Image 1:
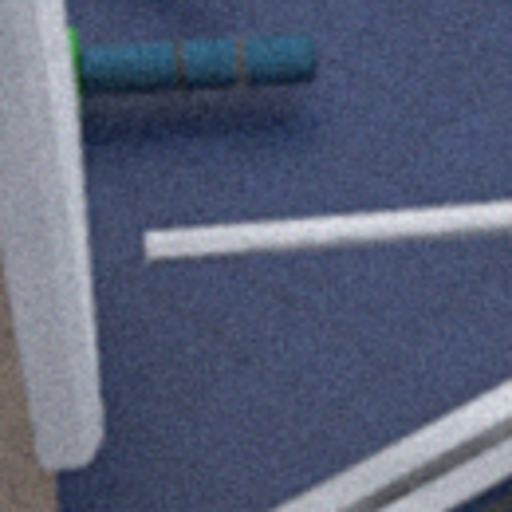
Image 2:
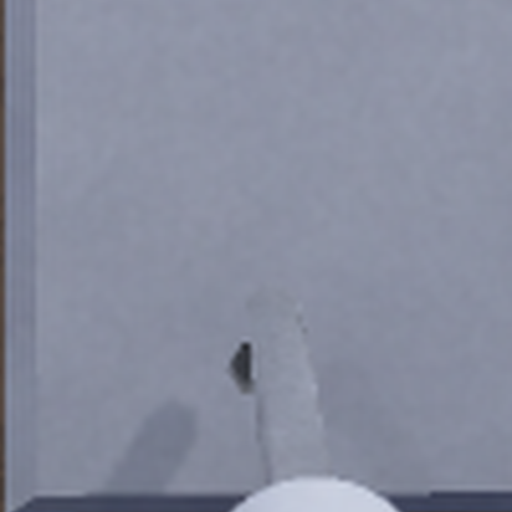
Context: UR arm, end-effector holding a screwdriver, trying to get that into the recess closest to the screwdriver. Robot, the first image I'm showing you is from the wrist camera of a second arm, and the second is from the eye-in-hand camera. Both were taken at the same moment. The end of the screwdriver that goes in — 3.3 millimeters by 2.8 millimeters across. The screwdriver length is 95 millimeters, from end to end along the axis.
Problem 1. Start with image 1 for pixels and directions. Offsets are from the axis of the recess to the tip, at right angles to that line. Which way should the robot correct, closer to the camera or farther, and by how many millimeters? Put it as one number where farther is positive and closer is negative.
+3.5 mm
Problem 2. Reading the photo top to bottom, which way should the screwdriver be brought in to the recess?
Toward the bottom
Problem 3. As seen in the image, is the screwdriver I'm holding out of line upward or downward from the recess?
upward
